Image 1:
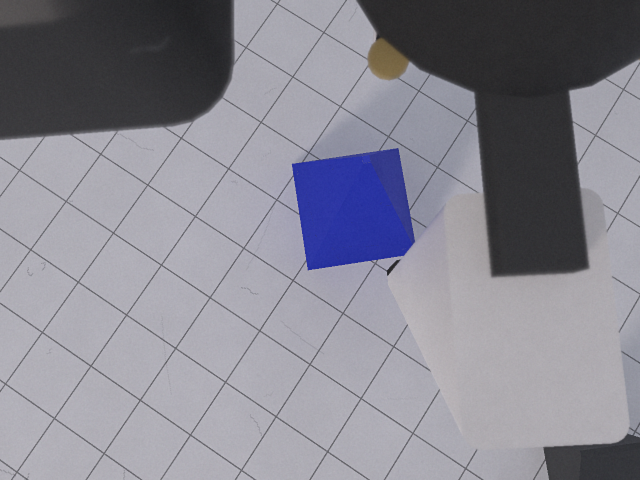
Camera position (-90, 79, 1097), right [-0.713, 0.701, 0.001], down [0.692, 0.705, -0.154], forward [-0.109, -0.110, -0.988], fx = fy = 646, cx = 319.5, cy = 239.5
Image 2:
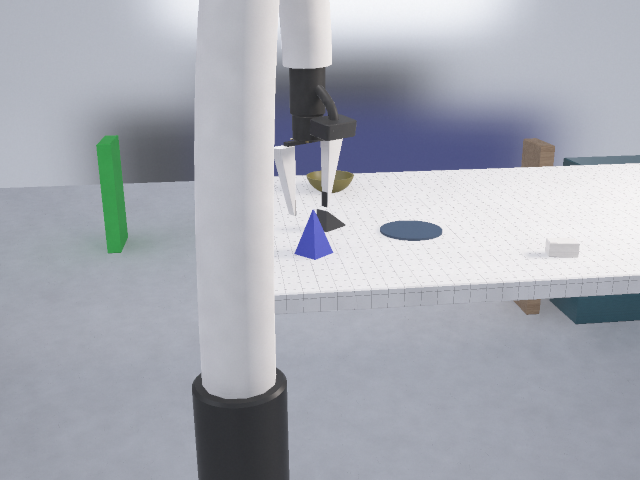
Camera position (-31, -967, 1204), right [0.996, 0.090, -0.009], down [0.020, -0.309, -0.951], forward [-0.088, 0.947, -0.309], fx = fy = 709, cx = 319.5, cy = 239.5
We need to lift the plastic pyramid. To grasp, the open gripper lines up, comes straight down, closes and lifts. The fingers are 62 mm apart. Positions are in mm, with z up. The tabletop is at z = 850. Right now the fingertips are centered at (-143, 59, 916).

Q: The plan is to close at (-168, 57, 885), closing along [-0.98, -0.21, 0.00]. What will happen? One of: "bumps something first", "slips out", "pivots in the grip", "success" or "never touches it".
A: bumps something first
